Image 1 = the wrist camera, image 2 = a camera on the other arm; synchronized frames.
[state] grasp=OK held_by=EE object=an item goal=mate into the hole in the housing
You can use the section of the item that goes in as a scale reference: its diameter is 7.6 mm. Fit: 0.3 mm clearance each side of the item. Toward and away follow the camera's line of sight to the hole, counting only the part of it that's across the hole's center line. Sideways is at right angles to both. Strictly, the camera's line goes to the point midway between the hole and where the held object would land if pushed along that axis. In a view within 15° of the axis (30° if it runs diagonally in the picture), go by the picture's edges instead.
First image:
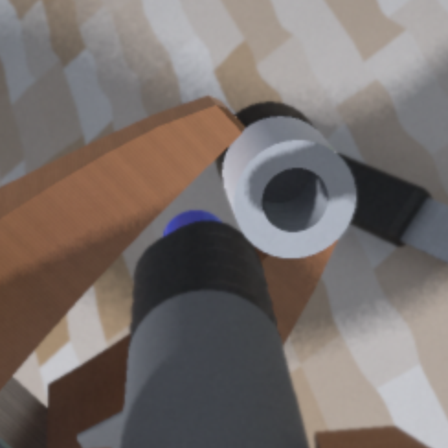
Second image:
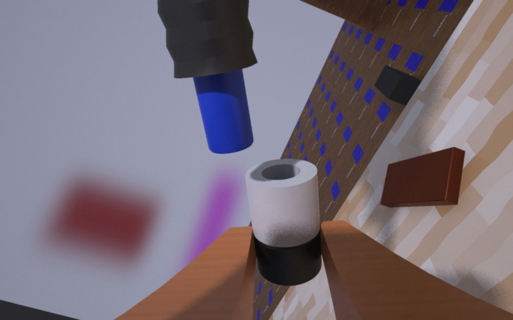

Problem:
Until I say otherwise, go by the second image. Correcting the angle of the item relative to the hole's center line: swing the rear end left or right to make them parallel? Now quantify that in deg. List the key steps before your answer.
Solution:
Tip at [231, 145]
20 mm back along its center line: [206, 13]
If it were straight, that would be at [211, 13]
The difference has a component of 5.0 px left
At about 7.03 px/mm, that's 5.0 / 7.03 = 0.7 mm
Its rear end leans asin(0.7 / 20) = 2° that way, so its tip points right
So: Right, 2 degrees
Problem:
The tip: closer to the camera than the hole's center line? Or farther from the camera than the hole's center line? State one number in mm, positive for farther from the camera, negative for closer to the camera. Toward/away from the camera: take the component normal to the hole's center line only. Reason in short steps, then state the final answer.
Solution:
The second image: tip at [231, 145], hole at [280, 171]
The first image: tip at [195, 240], hole at [295, 200]
Let g be the gap along the axis, d the offset away from the second image's camera, and s the offset to the right in the second image
s ≈ -8.5 mm
In the second image it looks 5.1 mm out along the axis: 0.92 g + 0.39 d + 0.03 s = 5.1
In the first image it looks -11.8 mm across the axis (right is positive): 0.96 d + 0.27 s = -11.8
Solving: g = 10.0 mm, d = -9.9 mm
So: -9.9
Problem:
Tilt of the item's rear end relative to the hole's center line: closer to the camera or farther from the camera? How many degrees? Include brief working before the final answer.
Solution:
Tip at [231, 145]
20 mm back along its center line: [206, 13]
If it were straight, that would be at [211, 13]
The difference has a component of 0.8 px closer to the camera
At about 1.08 px/mm, that's 0.8 / 1.08 = 0.7 mm
Its rear end leans asin(0.7 / 20) = 2° that way, so its tip points farther from the camera
So: Closer, 2 degrees
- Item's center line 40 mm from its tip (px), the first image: [210, 412]
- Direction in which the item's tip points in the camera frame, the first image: [0.02, -0.34, 0.94]
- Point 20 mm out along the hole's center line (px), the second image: [271, 72]
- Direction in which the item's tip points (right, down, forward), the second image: [0.15, 0.91, 0.38]
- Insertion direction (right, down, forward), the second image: [0.11, 0.93, 0.35]
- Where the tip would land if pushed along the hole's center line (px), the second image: [239, 198]
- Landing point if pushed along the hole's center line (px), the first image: [188, 214]
